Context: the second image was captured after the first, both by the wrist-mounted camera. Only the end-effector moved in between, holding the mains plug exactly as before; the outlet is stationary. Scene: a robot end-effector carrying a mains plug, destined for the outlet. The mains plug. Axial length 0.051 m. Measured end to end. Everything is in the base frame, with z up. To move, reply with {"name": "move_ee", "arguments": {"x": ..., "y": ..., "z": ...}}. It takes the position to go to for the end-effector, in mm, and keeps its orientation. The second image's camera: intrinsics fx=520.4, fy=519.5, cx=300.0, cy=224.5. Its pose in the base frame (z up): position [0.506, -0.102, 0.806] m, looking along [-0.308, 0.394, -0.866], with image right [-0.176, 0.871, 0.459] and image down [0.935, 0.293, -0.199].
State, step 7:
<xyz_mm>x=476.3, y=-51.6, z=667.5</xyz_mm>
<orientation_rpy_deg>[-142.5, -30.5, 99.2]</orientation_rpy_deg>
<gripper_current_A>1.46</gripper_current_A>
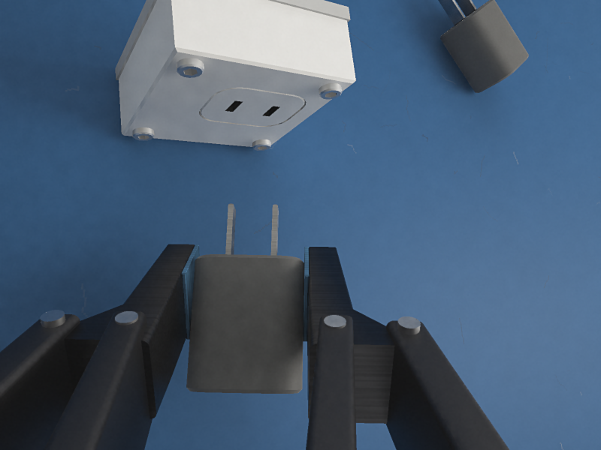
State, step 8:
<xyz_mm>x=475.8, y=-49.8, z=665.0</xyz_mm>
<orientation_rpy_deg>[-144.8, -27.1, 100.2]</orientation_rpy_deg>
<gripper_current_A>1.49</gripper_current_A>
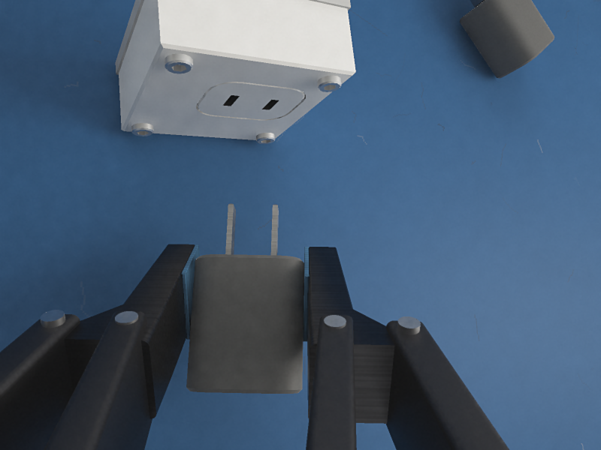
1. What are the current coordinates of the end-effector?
x=475.8, y=-49.8, z=665.0
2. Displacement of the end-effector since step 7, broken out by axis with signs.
x=-0.5, y=1.8, z=-2.5
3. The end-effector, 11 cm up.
{"name": "move_ee", "arguments": {"x": 475.8, "y": -49.8, "z": 775.0}}
